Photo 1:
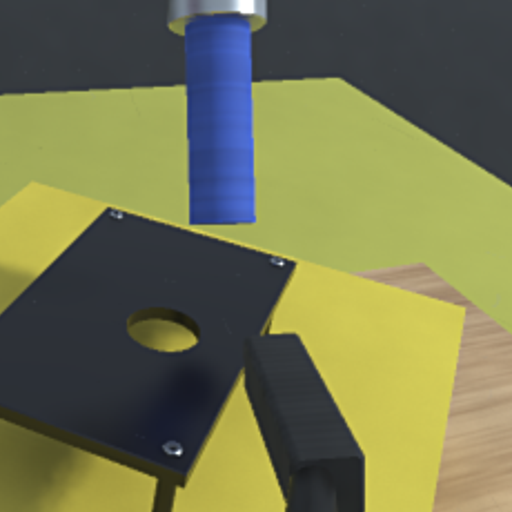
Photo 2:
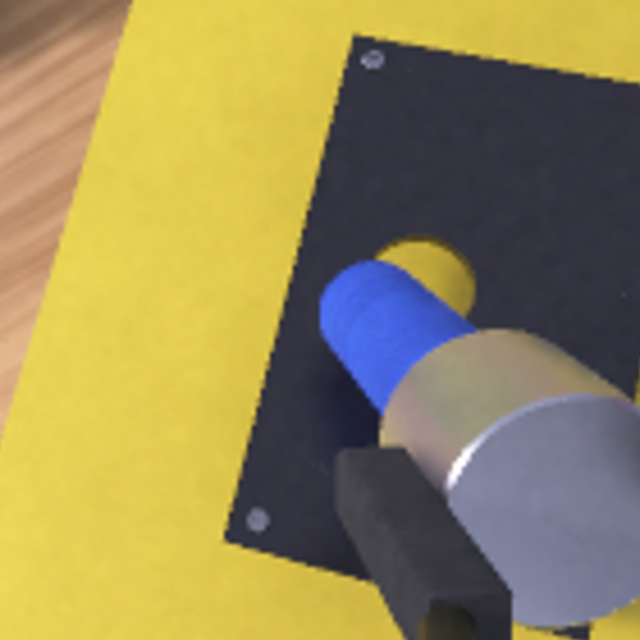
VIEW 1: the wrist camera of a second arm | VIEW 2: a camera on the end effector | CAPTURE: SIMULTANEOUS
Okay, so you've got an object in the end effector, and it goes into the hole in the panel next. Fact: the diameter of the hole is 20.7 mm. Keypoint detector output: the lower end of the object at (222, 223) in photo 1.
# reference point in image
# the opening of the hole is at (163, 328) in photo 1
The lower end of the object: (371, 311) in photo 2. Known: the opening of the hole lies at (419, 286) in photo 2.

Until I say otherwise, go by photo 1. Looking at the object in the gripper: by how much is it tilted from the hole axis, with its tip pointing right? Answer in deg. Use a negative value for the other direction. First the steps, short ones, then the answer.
Tip at (222, 223)
50 mm back along its center line: (217, 41)
If it were straight, that would be at (254, 46)
The difference has a component of 36.7 px left
At about 3.86 px/mm, that's 36.7 / 3.86 = 9.5 mm
Its top leans asin(9.5 / 50) = 11° that way, so its tip points right
=> 11

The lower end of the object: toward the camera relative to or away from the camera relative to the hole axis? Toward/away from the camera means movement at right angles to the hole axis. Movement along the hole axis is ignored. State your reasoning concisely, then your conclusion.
Photo 1: tip at (222, 223), hole at (163, 328)
Photo 2: tip at (371, 311), hole at (419, 286)
Let g be the gap along the axis, d the offset away from photo 1's camera, and s the offset to the right in photo 1
s ≈ 11.2 mm
In photo 1 it looks 30.6 mm out along the axis: 0.82 g + 0.57 d - 0.02 s = 30.6
In photo 2 it looks -6.8 mm out along the axis: 0.29 g - 0.89 d - 0.35 s = -6.8
Solving: g = 28.8 mm, d = 12.6 mm
=> Away

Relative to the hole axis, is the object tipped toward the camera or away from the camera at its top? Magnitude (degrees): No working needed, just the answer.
31° away
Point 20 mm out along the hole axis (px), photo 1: (172, 267)
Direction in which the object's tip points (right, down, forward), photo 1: [0.02, 1.00, -0.04]
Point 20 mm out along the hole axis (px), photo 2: (431, 255)
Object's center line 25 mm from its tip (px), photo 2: (415, 358)
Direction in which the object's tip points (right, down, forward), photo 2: [-0.02, -0.28, 0.96]
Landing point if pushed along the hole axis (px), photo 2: (361, 349)
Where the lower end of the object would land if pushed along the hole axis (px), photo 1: (206, 310)

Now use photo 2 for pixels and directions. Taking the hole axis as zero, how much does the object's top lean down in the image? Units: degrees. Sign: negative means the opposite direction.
30

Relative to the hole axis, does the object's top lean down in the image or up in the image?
Down

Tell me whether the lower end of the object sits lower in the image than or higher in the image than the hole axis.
Lower
